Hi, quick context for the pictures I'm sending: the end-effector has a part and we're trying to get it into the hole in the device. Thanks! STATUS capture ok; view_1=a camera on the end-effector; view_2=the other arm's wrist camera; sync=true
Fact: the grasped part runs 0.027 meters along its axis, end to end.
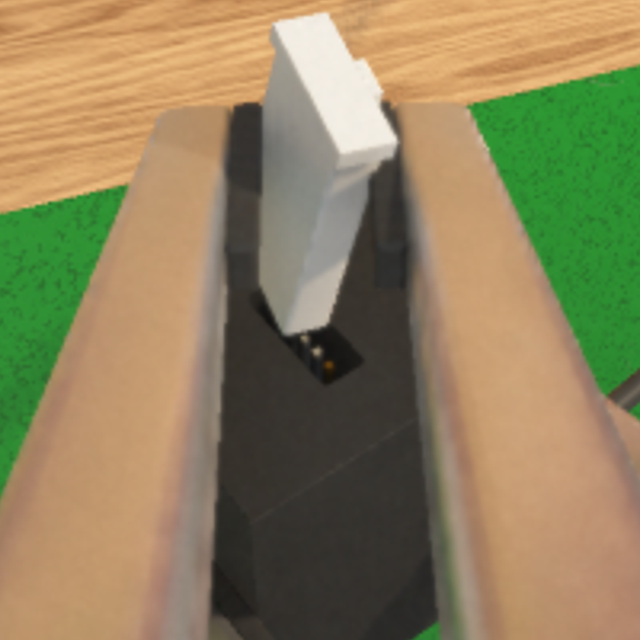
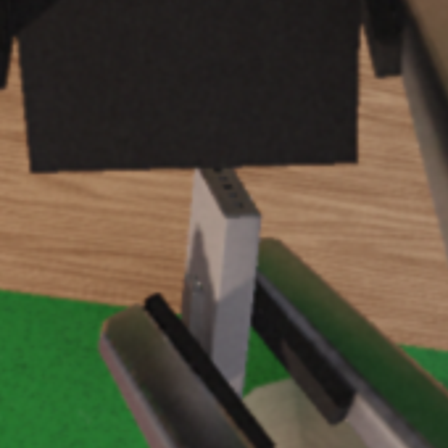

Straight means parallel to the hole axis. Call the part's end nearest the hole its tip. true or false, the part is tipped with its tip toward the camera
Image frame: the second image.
false
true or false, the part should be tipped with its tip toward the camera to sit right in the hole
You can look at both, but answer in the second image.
true
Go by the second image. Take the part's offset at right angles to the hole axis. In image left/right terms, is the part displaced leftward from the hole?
No
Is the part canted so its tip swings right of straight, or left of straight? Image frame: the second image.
Right
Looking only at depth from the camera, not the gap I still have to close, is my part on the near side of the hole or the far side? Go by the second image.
It's on the near side.
